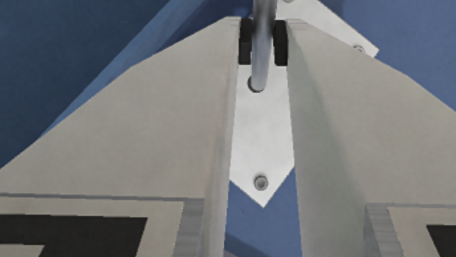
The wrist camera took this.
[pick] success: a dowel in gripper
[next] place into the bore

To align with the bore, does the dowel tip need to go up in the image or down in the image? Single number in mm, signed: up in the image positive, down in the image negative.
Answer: -2
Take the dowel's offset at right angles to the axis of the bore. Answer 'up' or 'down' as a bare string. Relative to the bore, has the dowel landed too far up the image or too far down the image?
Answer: up
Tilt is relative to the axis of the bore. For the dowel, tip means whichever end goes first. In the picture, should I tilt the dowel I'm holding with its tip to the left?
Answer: Yes
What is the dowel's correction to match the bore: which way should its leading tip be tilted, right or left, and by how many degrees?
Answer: Left, 3 degrees
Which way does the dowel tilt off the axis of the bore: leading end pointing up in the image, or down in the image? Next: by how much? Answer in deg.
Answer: down, 17 degrees
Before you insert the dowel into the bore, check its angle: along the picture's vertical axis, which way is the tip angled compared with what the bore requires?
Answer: Down
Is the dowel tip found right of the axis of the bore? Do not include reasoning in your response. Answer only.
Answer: no
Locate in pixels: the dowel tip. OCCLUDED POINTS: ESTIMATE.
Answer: x=258, y=83
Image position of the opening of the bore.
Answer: x=256, y=83
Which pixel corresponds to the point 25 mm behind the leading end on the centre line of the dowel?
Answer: x=260, y=57
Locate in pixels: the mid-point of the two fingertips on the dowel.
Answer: x=262, y=30
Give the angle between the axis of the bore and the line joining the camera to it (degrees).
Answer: 6 degrees
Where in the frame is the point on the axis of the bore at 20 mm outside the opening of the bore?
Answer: x=261, y=88
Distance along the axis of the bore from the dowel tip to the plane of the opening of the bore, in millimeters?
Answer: Unclear from nearly end-on: about 19 to 39 mm. A look from the side would help.
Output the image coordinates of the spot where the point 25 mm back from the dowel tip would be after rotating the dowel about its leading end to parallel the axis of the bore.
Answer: x=266, y=91
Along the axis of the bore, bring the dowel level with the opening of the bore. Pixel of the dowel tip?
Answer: x=252, y=76
